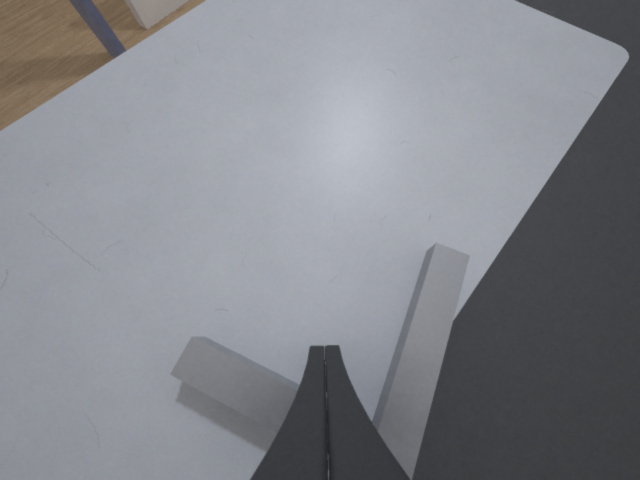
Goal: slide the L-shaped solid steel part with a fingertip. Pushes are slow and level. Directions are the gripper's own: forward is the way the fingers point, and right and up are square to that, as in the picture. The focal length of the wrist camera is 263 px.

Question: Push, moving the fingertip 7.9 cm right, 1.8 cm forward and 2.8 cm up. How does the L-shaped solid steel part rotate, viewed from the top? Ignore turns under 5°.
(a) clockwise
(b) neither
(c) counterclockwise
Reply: a
